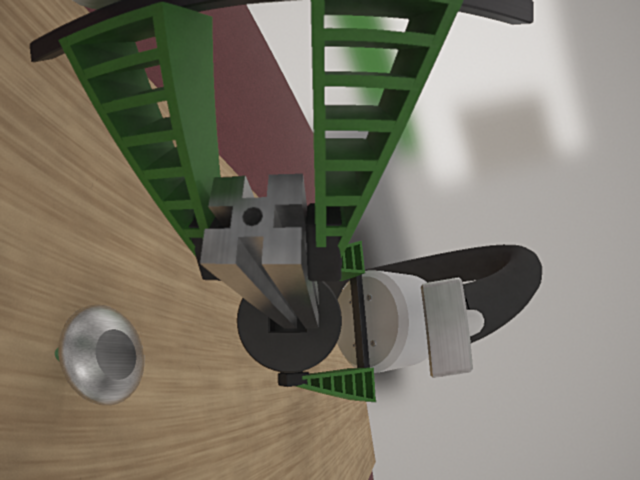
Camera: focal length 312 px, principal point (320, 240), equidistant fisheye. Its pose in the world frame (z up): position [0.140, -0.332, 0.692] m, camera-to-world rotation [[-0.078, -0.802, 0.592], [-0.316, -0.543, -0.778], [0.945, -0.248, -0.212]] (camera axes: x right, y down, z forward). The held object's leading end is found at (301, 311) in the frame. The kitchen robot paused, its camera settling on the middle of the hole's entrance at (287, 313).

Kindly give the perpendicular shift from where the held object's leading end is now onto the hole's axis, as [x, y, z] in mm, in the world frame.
[-0.2, 2.4, -8.4]
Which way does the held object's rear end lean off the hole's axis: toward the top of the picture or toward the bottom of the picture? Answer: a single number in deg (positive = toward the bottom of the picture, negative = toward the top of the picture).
0.0
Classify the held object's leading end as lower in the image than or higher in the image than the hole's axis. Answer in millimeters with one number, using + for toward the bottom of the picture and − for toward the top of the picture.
-0.9
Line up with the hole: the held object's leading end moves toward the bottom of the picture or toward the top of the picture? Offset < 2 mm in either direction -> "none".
none
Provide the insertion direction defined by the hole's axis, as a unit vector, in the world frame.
[0.25, -0.93, -0.27]
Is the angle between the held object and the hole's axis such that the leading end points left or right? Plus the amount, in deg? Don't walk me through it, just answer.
right, 0.5°
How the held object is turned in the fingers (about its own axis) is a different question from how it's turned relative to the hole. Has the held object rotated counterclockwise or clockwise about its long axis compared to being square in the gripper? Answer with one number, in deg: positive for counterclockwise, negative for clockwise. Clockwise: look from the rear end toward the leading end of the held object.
0.0
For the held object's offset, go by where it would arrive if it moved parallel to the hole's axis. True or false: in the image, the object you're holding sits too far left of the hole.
False
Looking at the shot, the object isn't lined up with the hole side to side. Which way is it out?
Right
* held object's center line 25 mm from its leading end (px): (297, 304)
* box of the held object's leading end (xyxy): [284, 294, 318, 328]
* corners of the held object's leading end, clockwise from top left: (285, 294), (318, 294), (318, 328), (284, 328)
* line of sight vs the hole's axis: 10.6°
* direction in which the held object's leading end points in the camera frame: [0.02, 0.37, 0.93]
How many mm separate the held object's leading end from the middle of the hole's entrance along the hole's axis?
Can't tell exactly from nearly end-on: probably 0 to 14 mm. A side view would settle it.
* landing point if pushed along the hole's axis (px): (301, 312)
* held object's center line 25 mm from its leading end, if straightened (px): (298, 304)
